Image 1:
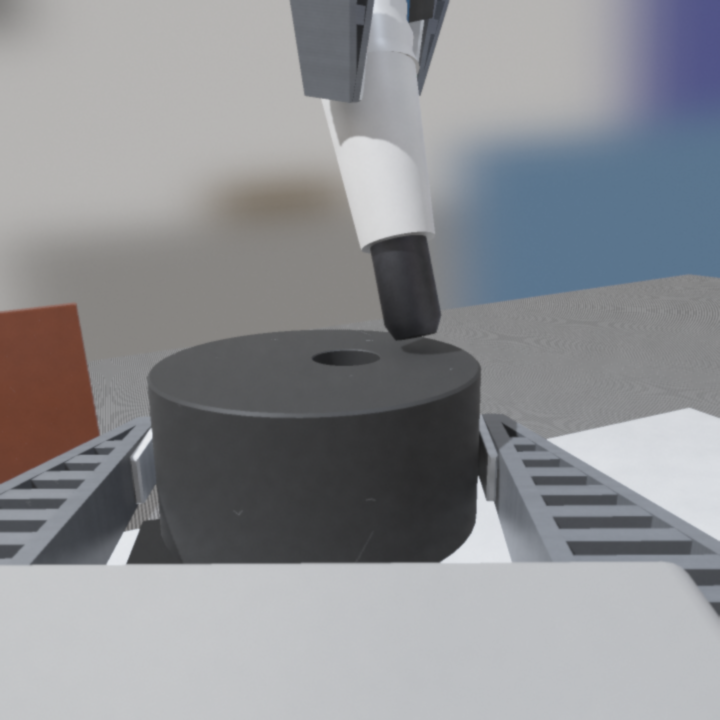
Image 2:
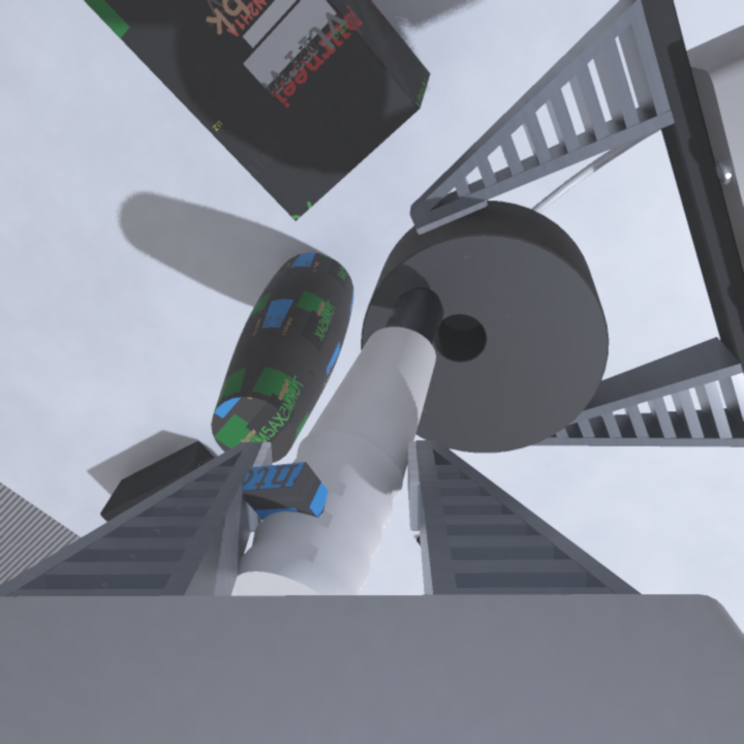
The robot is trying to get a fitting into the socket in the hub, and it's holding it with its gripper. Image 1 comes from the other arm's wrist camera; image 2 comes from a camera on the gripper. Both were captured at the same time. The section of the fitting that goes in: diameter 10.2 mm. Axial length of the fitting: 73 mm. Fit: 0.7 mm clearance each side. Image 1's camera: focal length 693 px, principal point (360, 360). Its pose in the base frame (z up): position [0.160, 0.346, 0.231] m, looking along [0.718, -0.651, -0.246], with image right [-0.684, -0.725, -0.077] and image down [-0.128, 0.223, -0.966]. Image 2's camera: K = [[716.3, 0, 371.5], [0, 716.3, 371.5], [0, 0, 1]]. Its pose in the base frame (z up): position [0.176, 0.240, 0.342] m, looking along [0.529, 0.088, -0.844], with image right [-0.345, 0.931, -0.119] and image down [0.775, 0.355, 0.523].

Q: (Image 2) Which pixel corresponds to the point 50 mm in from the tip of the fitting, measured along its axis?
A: (342, 483)
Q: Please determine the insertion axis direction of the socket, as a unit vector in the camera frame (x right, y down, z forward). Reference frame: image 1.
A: [0.01, 0.97, 0.25]
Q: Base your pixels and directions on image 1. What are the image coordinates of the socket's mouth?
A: (346, 357)
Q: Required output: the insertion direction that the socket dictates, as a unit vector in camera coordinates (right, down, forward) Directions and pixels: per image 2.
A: [0.15, -0.47, 0.87]
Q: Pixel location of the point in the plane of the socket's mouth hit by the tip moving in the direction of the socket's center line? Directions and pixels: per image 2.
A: (425, 296)
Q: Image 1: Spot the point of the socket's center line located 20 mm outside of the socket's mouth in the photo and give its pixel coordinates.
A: (344, 239)
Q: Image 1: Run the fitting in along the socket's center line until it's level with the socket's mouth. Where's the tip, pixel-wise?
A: (415, 352)
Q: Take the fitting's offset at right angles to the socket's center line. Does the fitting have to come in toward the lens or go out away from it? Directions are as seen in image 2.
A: out
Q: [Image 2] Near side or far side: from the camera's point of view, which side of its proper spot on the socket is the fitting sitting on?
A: Near side
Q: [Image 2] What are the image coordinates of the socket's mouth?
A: (459, 338)
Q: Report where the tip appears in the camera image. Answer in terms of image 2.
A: (423, 301)
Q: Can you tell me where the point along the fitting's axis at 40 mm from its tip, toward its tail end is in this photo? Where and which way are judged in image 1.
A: (374, 115)
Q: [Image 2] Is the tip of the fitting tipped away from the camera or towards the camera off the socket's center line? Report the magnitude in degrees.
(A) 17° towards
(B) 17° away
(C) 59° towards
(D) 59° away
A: A
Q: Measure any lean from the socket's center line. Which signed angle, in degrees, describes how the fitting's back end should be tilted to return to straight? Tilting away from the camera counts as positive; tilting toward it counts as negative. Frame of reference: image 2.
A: -17°
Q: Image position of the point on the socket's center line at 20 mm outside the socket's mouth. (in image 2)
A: (455, 382)
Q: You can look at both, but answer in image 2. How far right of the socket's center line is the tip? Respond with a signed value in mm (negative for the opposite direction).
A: -8.9
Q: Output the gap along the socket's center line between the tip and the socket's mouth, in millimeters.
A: 2.8 mm
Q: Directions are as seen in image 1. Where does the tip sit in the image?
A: (415, 336)
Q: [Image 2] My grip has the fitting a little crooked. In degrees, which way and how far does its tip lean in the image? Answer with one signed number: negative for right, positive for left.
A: -9°
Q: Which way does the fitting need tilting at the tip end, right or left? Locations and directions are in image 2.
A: Left
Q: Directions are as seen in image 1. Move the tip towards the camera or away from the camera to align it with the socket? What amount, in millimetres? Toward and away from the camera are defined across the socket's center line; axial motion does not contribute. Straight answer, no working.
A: Towards, 3.4 mm
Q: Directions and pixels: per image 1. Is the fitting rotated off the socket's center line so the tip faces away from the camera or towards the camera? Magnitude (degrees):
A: Towards, 16°
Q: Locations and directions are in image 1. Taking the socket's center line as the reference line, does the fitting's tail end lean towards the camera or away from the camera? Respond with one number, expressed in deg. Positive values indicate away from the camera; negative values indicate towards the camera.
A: 16
